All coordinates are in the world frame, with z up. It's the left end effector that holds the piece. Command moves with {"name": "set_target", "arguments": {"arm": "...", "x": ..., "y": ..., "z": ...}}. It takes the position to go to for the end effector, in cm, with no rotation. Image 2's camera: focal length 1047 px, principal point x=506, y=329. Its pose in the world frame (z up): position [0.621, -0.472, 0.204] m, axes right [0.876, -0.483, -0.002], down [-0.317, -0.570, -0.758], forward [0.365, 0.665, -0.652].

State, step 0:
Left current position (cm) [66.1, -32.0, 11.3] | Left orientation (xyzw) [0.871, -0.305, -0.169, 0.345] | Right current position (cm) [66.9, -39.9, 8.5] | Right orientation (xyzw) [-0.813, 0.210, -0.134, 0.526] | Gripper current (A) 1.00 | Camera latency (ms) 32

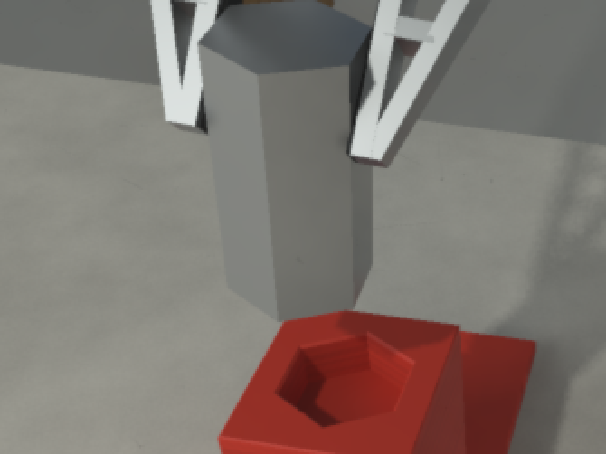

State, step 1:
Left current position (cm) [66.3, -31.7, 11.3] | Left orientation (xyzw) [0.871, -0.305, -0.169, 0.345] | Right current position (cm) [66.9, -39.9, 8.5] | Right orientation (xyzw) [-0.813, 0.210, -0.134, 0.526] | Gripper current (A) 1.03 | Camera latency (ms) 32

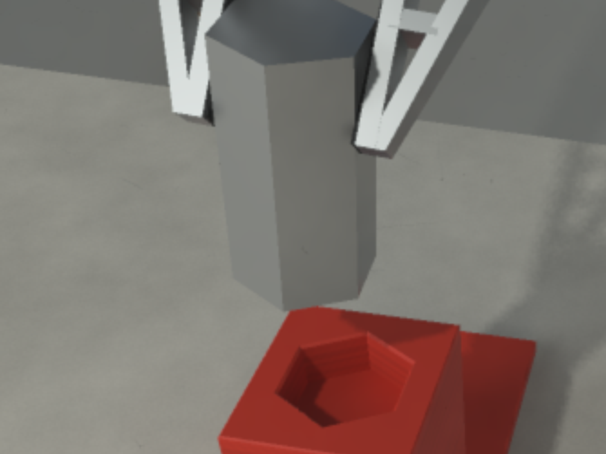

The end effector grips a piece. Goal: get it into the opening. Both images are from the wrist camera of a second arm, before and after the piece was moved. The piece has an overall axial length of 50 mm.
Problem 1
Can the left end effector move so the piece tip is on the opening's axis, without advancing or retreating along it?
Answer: {"name": "set_target", "arguments": {"arm": "left", "x": 66.6, "y": -32.2, "z": 11.3}}
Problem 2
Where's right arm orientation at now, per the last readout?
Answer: [-0.813, 0.210, -0.134, 0.526]
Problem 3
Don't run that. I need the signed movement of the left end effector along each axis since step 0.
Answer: [0.2, 0.3, 0.0]
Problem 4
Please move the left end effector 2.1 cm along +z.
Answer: {"name": "set_target", "arguments": {"arm": "left", "x": 66.3, "y": -31.7, "z": 13.4}}
